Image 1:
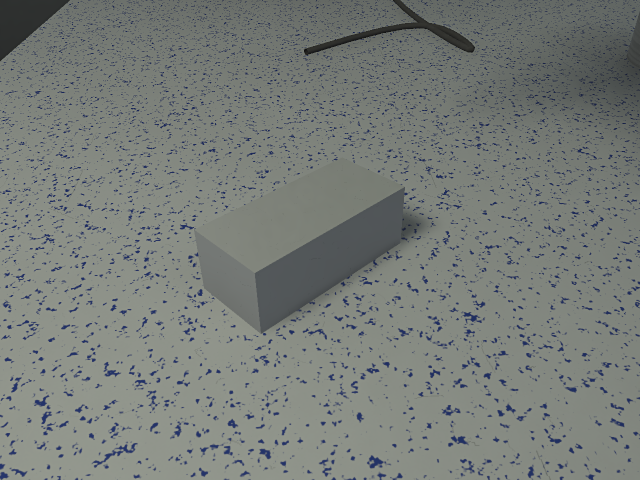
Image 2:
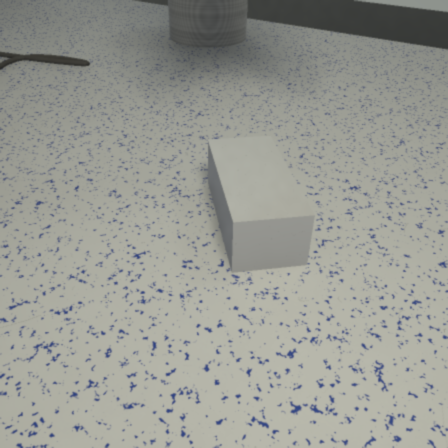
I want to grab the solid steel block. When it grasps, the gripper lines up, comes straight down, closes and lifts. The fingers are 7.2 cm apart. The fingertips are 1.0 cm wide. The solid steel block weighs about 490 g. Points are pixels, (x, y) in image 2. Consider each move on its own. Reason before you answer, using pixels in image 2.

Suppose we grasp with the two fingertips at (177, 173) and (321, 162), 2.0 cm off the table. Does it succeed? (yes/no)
Way in: clear.
The fingers overlap it by 0.6 cm from their tips.
Width at the pads: 3.2 cm
Once gripped, the pads press on it head-on.
Weight: about 490 g
Center of mass: (253, 196), 1.6 cm horizontally from the middle of where it's gripped
The pads can hold that.
Answer: yes

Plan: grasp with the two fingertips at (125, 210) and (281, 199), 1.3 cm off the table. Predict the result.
Way in: a finger hits the solid steel block at (289, 179).
Answer: A finger hits the solid steel block on the way in.

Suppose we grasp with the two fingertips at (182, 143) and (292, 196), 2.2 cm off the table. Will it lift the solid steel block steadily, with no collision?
Way in: a finger hits the solid steel block at (288, 191).
Answer: No
